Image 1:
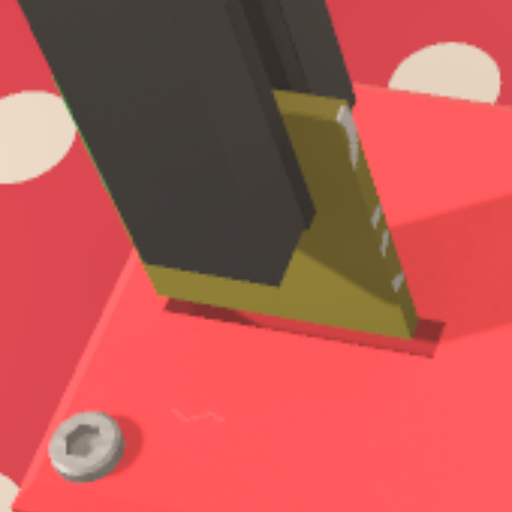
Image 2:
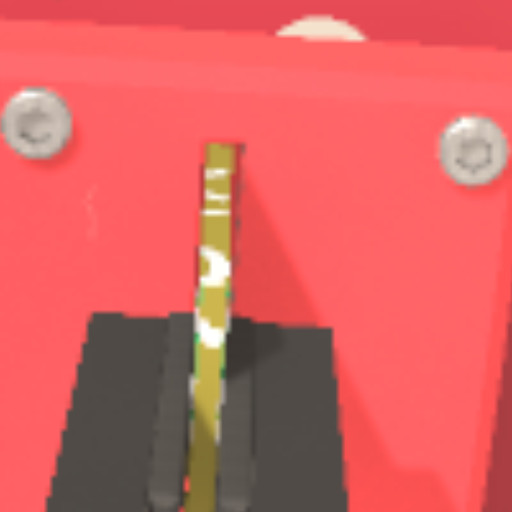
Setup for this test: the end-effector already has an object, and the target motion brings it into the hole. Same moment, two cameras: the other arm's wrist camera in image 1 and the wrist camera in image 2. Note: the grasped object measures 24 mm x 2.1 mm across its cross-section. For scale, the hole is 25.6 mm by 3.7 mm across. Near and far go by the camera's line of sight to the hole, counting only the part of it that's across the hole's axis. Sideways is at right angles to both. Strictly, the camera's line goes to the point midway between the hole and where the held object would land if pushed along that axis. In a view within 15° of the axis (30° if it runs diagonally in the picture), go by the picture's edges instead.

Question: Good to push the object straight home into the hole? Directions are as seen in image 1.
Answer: Not yet. Move the object 1.0 mm right. Then slide it straight in.
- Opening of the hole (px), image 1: (303,316)
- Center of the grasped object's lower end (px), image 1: (287,308)
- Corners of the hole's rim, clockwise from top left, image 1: (178,276), (445,322), (432,358), (162,311)
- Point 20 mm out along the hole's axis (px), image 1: (251,186)
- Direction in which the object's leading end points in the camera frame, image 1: [0.08, 0.66, 0.75]
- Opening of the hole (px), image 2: (214,278)
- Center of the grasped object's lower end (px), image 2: (211,274)
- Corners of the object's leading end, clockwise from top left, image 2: (207,143), (232,144), (214,399), (191,397)
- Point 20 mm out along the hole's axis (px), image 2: (211,372)
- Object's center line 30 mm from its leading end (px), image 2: (204,426)
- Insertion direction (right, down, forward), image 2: [0.05, -0.33, 0.94]
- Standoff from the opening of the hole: 1.6 mm
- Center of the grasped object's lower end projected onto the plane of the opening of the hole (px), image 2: (211,268)
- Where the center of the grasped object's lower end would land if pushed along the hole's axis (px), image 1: (291,318)
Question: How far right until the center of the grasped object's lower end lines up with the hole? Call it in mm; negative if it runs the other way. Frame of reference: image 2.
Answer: 0.3
